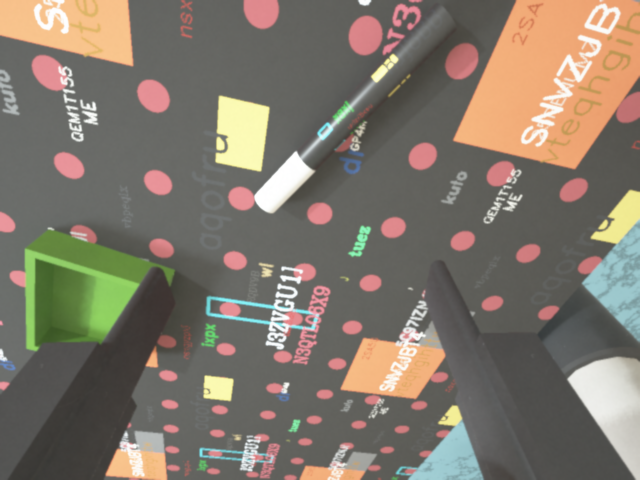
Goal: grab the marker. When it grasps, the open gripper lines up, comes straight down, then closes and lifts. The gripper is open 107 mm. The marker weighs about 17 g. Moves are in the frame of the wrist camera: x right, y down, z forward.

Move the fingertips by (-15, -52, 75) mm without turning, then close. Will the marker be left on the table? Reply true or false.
false
